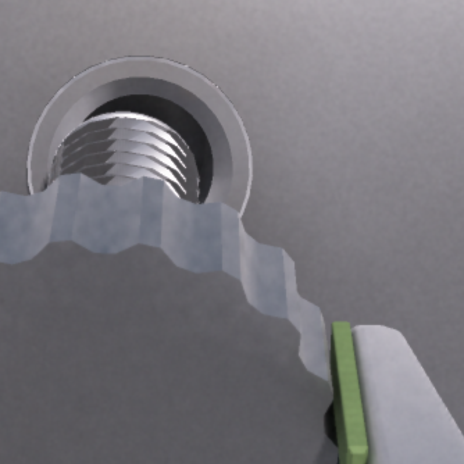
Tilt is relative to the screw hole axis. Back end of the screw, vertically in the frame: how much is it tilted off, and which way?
22°, down
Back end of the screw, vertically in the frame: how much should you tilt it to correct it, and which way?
22°, up
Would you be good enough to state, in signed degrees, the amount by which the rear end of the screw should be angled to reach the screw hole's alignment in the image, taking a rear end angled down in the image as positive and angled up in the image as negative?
-22°
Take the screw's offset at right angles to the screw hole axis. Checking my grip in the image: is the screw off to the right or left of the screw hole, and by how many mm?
Left, 2 mm
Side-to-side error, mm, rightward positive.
-2 mm
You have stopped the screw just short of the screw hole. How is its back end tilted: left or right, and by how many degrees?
Left, 2°
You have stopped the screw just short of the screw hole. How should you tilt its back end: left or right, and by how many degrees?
Right, 2°
